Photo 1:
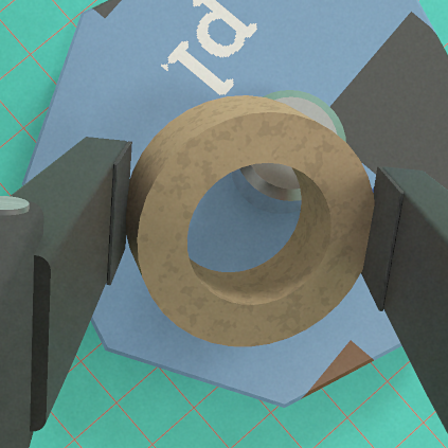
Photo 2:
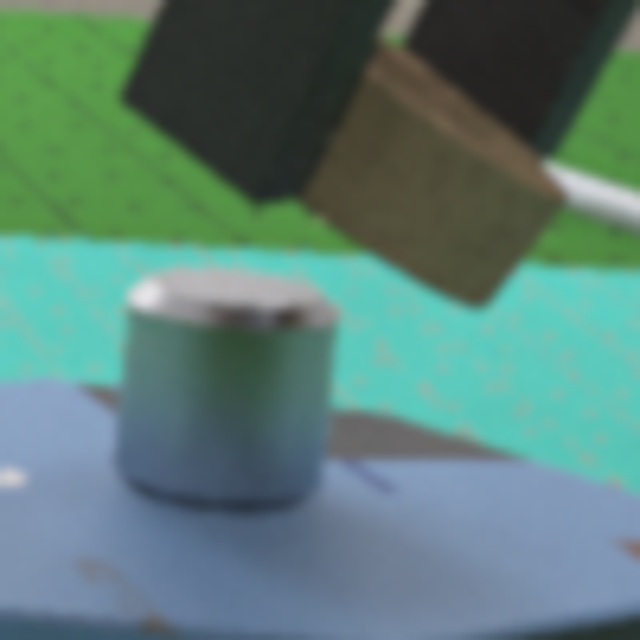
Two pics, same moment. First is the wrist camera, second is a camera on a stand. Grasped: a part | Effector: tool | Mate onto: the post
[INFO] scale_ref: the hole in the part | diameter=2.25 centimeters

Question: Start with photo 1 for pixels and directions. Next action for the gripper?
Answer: Swing the part's upper end 13° to the left and 26° toward the top of the picture, pivoting on its lower end. Shift the part 10.7 mm to the right and 14.1 mm toward the top of the picture. Then guide it straight on.
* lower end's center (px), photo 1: (236, 208)
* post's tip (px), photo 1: (291, 142)
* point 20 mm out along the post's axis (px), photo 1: (307, 113)
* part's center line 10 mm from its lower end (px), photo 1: (254, 229)
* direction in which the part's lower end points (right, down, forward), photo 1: [-0.26, -0.37, 0.89]
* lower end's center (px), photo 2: (326, 190)
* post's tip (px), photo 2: (236, 286)
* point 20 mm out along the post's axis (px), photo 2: (256, 83)
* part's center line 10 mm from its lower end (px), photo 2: (389, 103)
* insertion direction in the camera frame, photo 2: [-0.10, 0.97, 0.23]
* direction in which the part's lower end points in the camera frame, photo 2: [-0.59, 0.79, 0.19]
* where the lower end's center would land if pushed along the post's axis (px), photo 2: (311, 327)
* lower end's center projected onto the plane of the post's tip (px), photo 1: (232, 219)
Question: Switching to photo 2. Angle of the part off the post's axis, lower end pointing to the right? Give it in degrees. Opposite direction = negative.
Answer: -30
